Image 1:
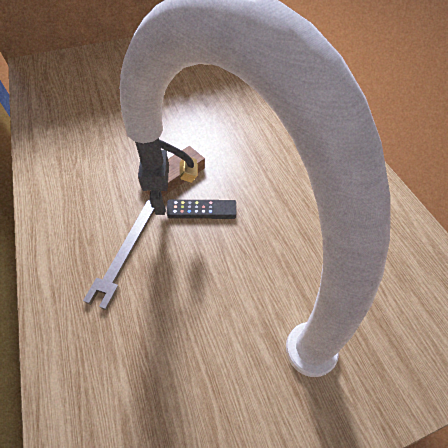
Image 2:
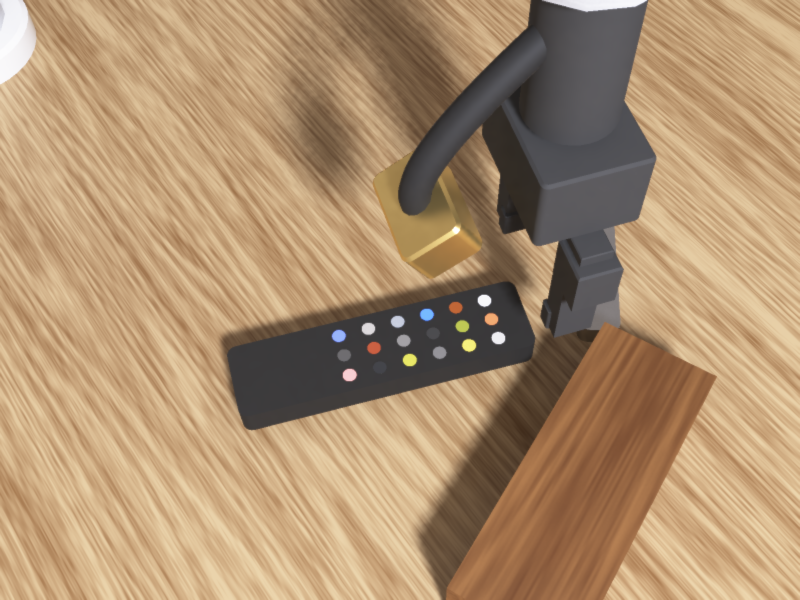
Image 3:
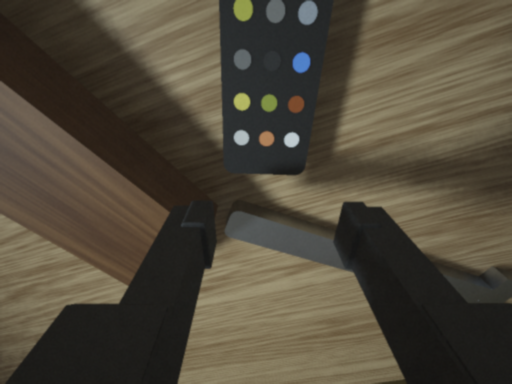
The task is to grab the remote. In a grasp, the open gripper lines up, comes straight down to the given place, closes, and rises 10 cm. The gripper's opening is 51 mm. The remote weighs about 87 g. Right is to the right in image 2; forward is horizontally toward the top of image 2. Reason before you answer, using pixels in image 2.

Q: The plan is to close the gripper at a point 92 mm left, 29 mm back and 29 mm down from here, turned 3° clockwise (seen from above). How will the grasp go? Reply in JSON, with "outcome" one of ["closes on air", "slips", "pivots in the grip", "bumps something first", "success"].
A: Open fingertips: (352, 307) and (373, 390)
Their height above the table: 19 mm
Way in: clear.
Between the pads: nothing. They close 2 mm short of it.
Answer: {"outcome": "closes on air"}
